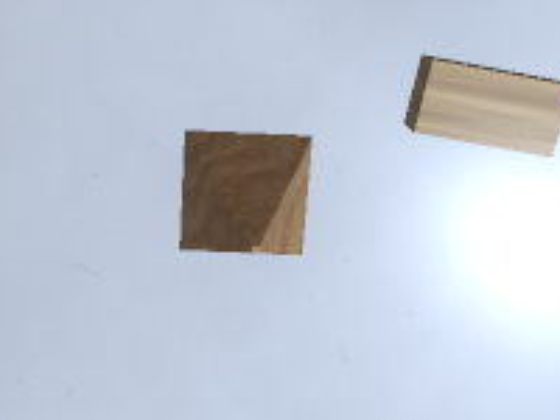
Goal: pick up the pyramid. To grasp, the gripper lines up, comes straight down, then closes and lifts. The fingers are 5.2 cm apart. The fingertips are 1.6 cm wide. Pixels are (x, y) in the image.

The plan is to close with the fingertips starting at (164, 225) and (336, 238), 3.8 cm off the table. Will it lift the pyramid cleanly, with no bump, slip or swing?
Yes.
